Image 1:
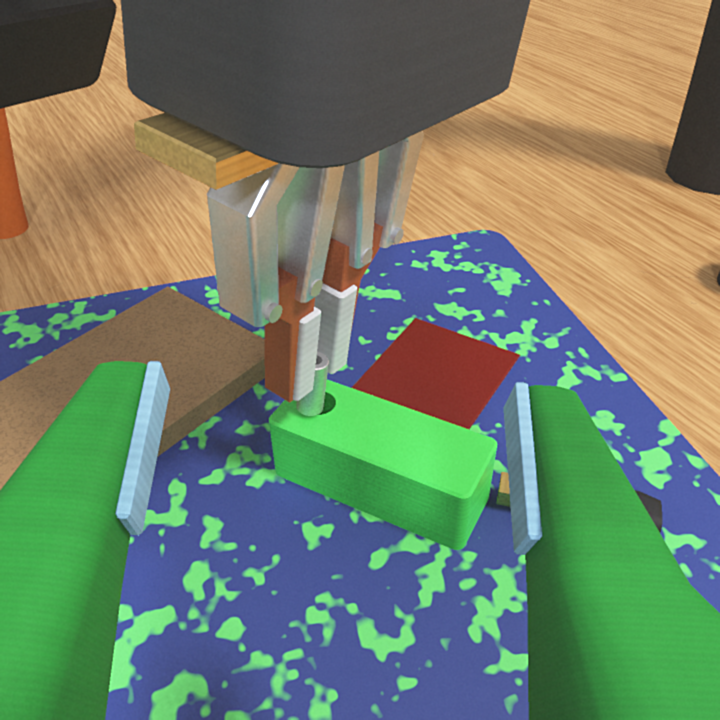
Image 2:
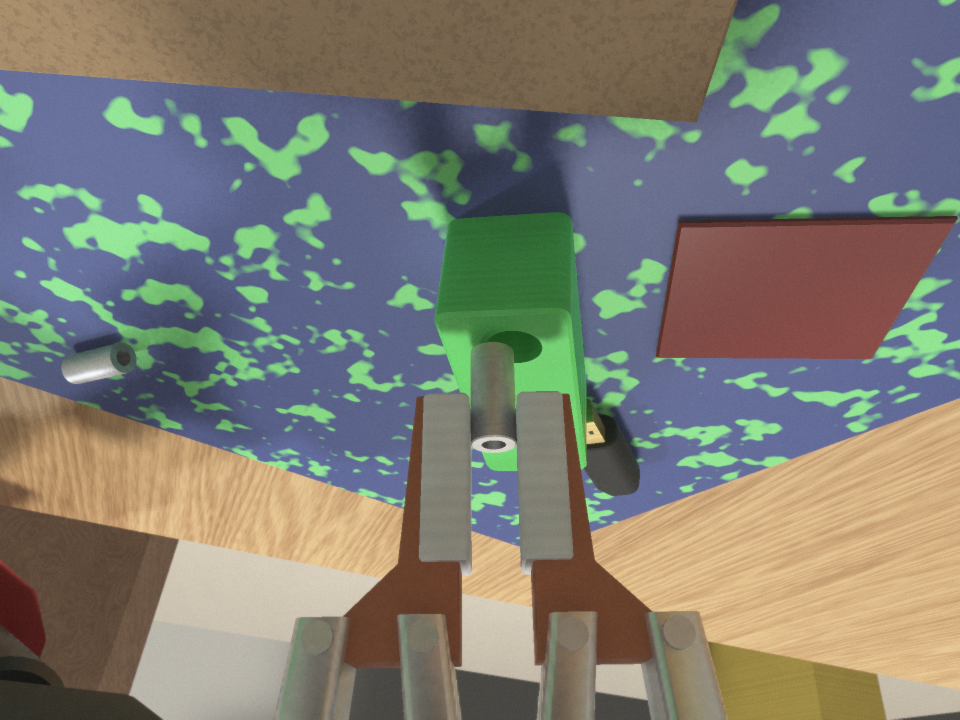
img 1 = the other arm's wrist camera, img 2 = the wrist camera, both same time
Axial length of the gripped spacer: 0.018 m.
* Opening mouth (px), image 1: [318, 402]
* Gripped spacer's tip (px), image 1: [309, 406]
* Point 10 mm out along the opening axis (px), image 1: [317, 378]
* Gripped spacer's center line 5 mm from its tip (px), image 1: [311, 394]
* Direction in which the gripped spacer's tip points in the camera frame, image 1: [-0.12, 0.76, 0.64]
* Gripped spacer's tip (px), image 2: [492, 352]
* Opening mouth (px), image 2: [514, 347]
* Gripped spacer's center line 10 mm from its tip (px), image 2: [493, 401]
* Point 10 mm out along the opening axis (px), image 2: [511, 392]
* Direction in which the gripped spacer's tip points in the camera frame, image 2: [-0.01, -0.88, 0.47]
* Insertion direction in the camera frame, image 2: [0.08, -0.83, 0.55]
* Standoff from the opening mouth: 1.6 mm
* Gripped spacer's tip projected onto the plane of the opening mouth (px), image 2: [492, 345]
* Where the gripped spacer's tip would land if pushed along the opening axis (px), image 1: [310, 410]
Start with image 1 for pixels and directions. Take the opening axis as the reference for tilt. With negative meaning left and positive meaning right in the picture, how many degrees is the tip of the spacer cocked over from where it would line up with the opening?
-8°
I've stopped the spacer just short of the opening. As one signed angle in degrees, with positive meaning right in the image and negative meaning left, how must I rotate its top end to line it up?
-8°
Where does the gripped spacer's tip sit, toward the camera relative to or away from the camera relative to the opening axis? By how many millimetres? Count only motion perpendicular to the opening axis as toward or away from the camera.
2.9 mm toward
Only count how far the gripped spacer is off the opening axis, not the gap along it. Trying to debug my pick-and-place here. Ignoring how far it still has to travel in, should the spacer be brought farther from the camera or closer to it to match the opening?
Farther
